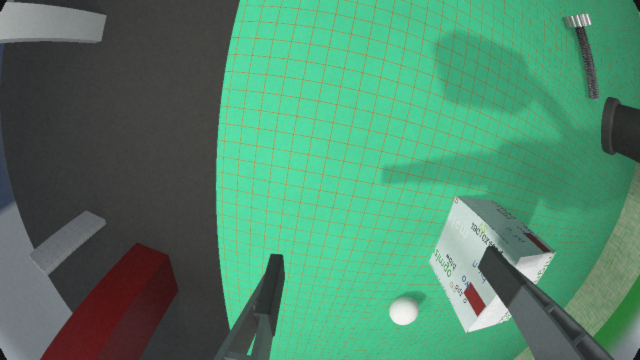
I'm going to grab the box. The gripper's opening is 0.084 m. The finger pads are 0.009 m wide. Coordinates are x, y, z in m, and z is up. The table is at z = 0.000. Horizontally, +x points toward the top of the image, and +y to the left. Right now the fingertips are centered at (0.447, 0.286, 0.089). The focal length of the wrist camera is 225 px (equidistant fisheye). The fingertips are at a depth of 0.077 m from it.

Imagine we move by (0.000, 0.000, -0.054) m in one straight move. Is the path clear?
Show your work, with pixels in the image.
Path of the gripper's tip: (397, 266) to (371, 203)
Height above the table: 0.089 m to 0.035 m
Nothing is in the way.
Answer: Yes

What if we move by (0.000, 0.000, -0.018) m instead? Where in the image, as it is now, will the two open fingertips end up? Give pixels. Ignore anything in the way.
(290, 238) and (463, 235)

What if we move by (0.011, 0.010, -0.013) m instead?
(263, 221) and (458, 222)
